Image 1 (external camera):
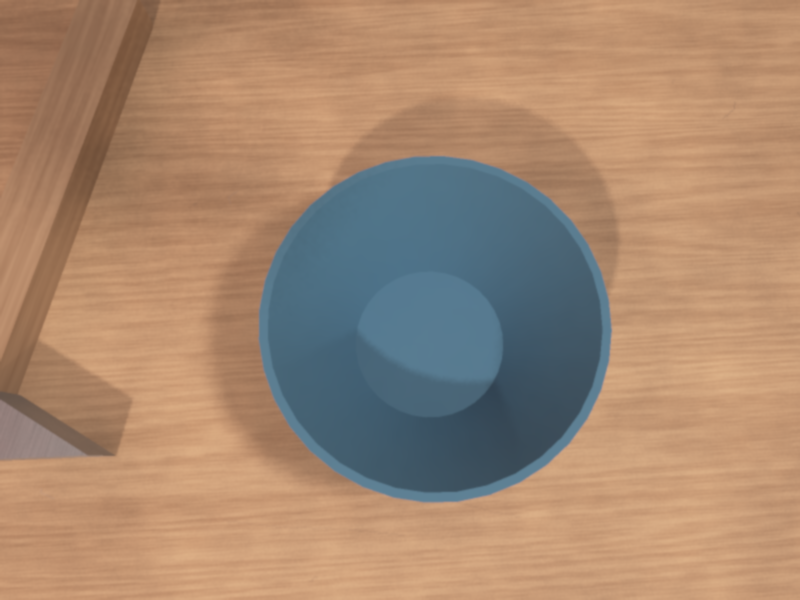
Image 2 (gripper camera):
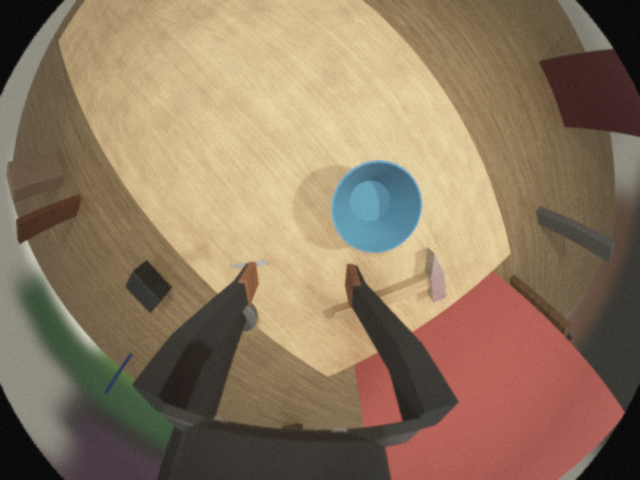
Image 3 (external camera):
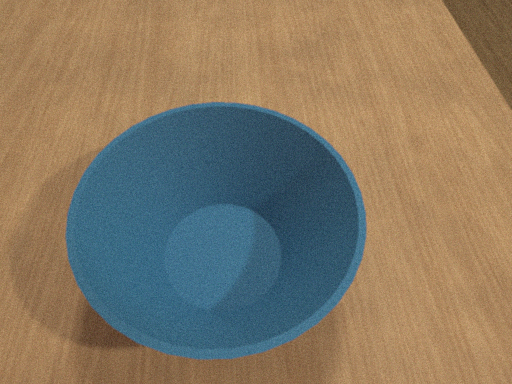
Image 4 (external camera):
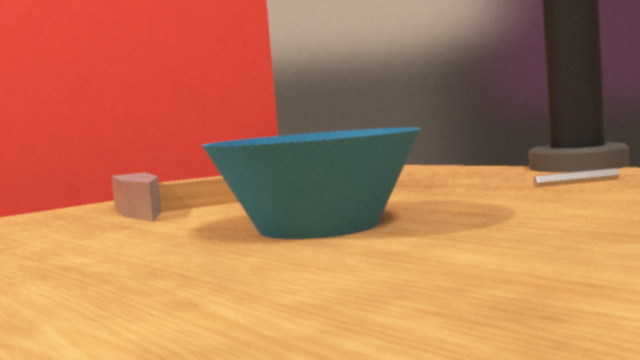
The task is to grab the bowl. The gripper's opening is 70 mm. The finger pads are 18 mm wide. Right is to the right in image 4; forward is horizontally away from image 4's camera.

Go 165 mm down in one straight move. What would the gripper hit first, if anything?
The bowl
